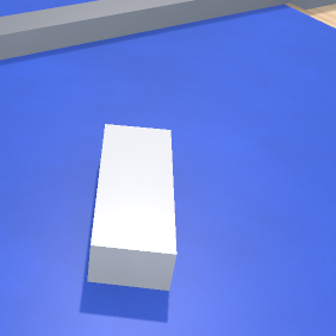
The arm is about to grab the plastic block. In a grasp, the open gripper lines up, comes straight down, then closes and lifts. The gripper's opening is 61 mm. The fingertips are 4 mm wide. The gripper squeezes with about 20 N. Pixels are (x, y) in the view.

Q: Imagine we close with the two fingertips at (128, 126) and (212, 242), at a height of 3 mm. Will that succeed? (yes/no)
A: no
